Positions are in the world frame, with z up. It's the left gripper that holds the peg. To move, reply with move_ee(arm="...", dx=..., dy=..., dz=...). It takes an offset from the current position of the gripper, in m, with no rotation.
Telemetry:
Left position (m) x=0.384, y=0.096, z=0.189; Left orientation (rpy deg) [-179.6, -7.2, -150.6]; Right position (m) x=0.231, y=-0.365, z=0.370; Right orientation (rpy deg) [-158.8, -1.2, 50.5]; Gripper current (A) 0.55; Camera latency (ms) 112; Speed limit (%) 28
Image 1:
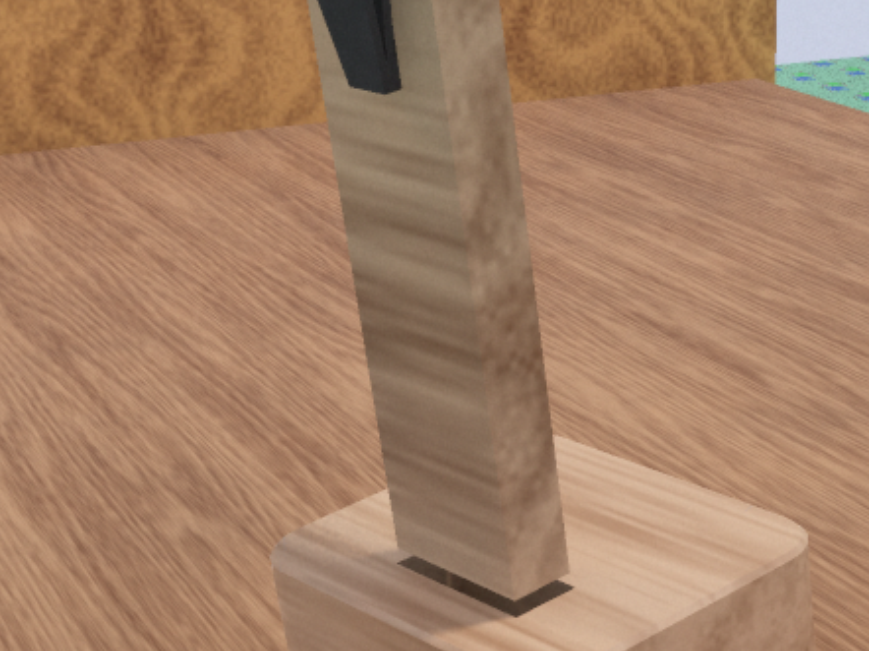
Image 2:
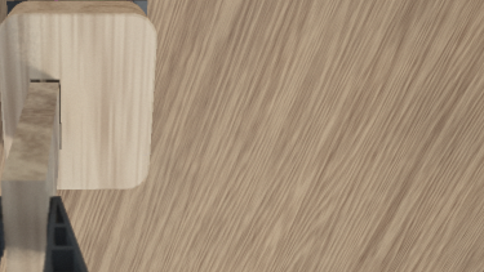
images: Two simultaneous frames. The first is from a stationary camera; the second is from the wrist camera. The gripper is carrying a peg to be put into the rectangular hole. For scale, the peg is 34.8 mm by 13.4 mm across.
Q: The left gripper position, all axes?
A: x=0.384, y=0.096, z=0.189
